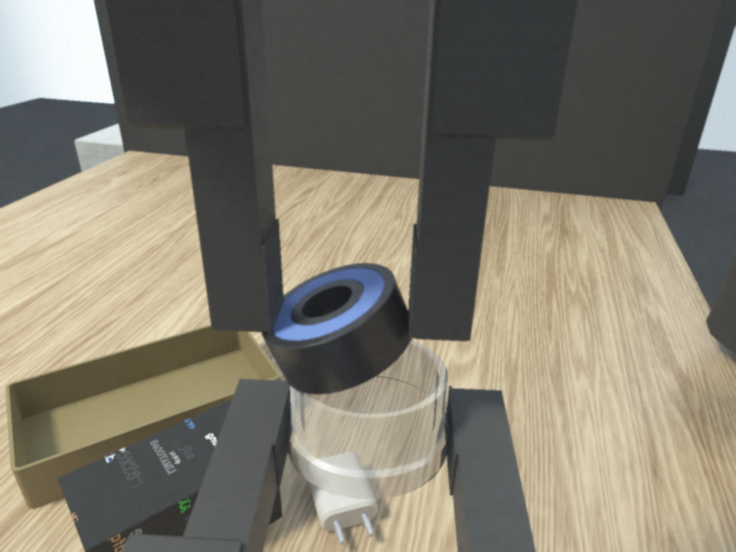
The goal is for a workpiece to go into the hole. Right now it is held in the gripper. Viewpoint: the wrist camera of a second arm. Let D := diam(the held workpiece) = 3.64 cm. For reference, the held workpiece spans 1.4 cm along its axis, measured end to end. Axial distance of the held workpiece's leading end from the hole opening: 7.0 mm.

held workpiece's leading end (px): (347, 345)
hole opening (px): (369, 369)
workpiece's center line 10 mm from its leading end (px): (333, 315)
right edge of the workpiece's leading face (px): (413, 325)
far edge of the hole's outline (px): (368, 336)
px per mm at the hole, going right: 3.7
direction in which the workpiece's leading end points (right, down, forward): [0.35, 0.83, 0.43]
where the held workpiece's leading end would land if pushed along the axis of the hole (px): (347, 368)
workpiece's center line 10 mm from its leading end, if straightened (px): (348, 311)
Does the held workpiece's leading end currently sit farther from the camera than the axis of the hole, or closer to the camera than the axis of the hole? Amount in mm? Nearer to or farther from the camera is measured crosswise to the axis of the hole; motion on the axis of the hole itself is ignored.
farther, 0.2 mm
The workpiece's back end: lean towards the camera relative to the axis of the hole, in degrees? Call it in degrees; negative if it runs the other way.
+5
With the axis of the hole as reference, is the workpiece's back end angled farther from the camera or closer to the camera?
closer
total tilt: 22°
